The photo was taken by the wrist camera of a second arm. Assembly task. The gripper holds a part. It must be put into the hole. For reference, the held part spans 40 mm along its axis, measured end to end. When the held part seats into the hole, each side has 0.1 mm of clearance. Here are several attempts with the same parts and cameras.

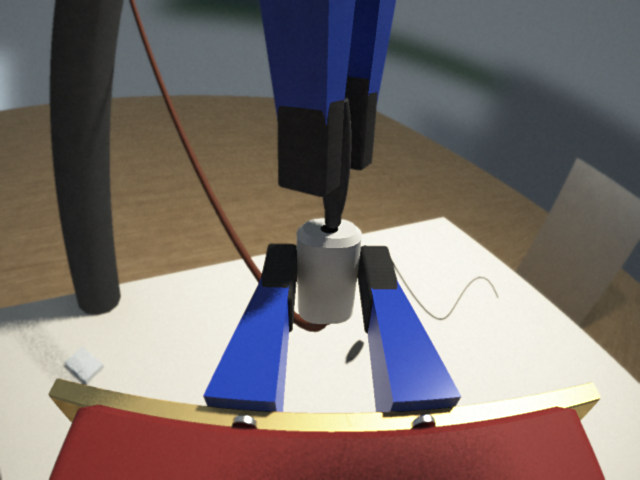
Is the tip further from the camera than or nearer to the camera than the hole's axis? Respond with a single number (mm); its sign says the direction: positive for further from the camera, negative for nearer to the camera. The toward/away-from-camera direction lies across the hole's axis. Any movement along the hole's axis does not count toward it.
0.6
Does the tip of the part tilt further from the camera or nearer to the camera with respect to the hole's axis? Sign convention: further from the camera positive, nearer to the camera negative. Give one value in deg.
5
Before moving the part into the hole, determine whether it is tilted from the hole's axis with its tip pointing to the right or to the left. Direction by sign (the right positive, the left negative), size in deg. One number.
0

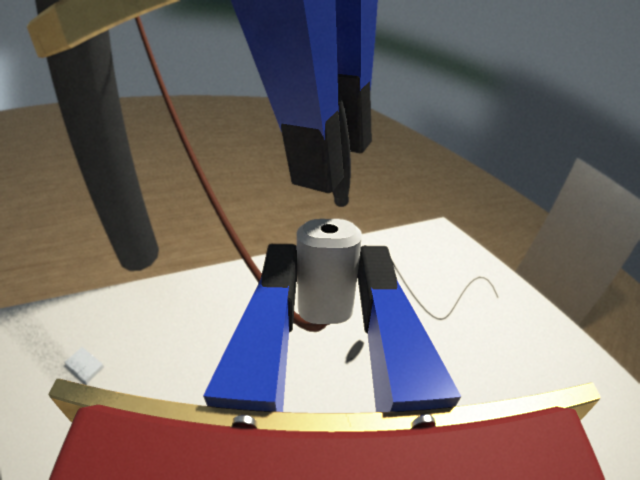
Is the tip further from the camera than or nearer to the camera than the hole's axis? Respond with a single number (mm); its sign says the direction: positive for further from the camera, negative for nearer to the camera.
17.0
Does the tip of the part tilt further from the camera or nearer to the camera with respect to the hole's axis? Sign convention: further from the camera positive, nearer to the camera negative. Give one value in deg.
14
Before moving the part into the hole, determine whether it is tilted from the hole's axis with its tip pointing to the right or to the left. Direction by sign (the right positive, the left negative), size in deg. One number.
7

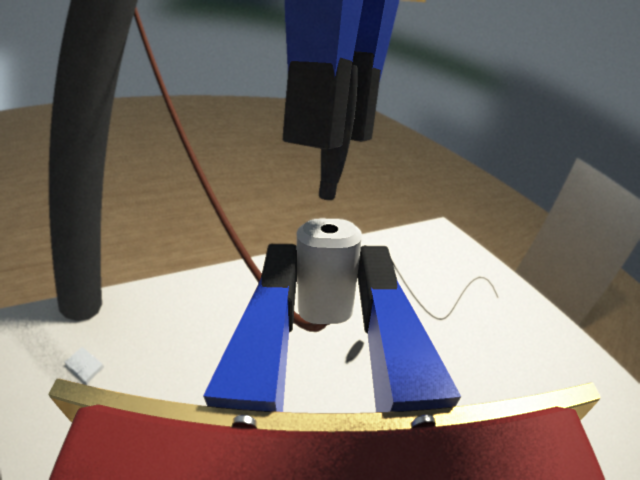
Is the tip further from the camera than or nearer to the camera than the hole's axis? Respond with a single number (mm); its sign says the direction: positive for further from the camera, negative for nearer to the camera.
1.4
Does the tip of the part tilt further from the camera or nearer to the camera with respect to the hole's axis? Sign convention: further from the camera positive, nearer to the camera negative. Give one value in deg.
-9
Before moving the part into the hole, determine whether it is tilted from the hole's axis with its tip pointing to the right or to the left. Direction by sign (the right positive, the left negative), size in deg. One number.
-6

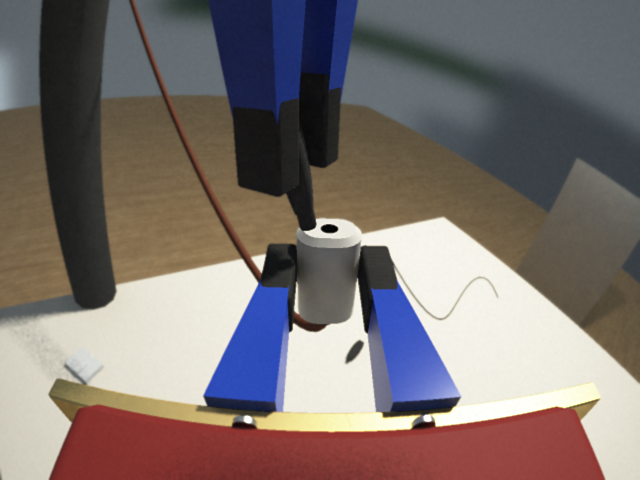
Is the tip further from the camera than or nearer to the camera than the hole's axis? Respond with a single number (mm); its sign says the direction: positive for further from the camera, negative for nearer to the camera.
-4.9
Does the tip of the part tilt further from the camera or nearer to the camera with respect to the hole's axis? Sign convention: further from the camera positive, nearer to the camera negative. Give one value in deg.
-8
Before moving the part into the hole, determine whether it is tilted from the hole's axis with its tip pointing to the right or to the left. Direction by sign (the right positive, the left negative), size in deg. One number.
13

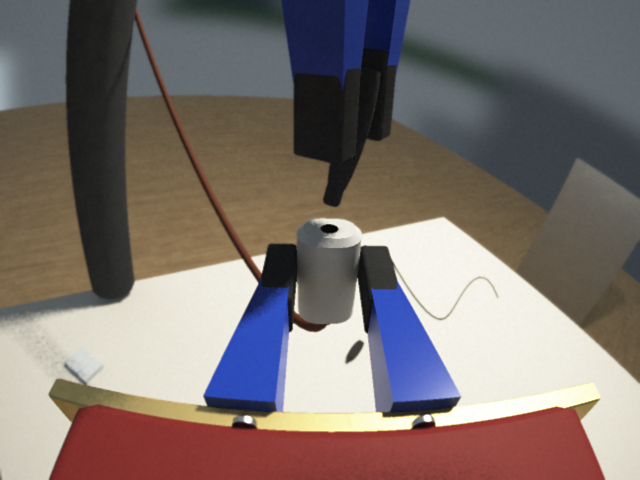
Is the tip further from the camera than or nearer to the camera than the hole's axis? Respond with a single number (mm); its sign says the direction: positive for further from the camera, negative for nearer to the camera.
-2.6
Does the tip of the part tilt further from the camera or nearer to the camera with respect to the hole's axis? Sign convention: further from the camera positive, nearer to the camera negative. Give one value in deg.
-11
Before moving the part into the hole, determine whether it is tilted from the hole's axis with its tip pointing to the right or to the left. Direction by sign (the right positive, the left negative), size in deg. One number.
-13

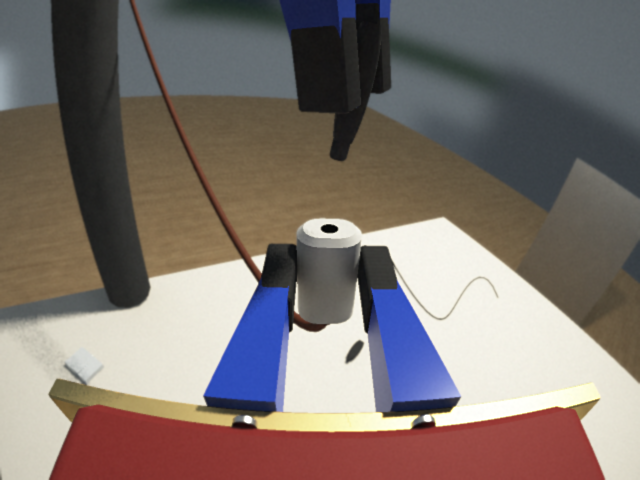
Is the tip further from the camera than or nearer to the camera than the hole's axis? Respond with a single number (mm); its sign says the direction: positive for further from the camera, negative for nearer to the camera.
3.2
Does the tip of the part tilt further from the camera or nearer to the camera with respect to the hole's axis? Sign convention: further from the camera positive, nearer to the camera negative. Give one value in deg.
-4
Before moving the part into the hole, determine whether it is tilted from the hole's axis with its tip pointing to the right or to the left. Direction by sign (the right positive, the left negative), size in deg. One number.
-11

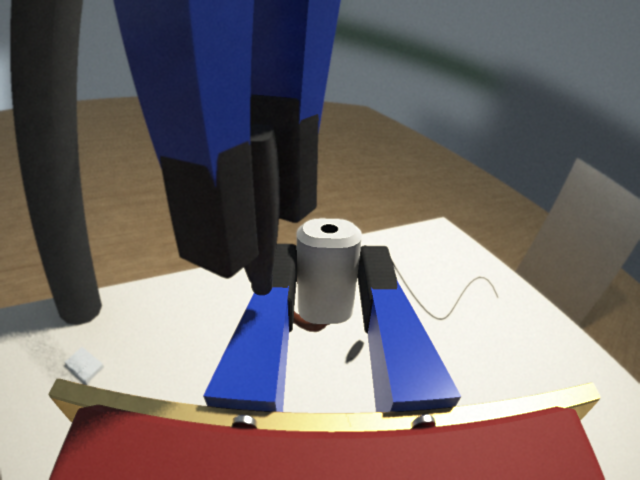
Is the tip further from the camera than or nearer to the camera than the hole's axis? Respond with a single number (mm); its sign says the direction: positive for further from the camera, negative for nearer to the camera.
-29.2
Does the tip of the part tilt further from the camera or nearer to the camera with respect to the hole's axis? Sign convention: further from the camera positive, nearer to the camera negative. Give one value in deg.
5
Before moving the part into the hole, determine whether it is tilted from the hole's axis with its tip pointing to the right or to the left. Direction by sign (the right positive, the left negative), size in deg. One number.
-3

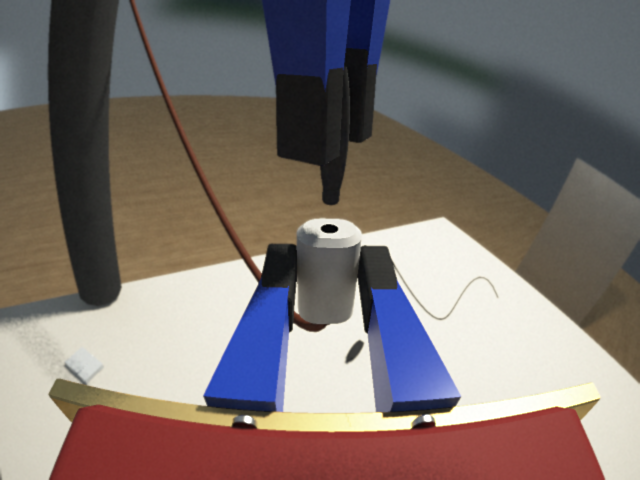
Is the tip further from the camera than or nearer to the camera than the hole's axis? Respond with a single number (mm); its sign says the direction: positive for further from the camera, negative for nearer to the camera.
0.0
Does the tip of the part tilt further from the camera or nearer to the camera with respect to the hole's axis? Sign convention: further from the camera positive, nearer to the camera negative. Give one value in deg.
0
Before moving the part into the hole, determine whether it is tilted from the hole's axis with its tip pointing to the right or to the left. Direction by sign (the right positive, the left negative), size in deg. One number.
0
